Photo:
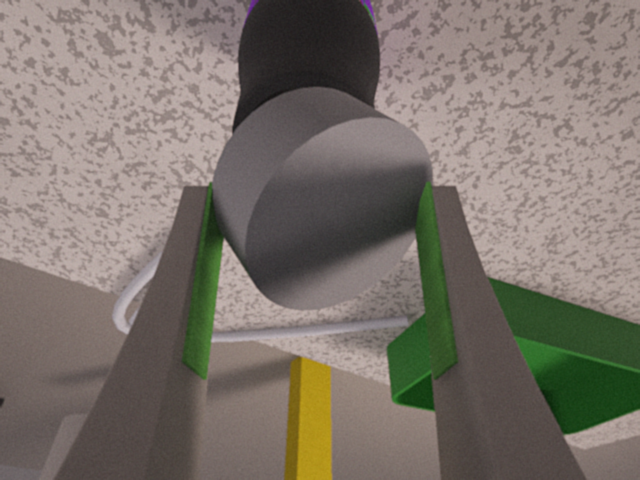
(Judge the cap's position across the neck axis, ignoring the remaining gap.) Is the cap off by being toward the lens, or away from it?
Toward the lens, 1 mm.
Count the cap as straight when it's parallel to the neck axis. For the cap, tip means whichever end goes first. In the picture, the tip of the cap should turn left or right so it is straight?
right
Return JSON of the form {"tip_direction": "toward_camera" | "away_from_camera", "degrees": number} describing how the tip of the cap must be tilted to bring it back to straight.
{"tip_direction": "toward_camera", "degrees": 13}
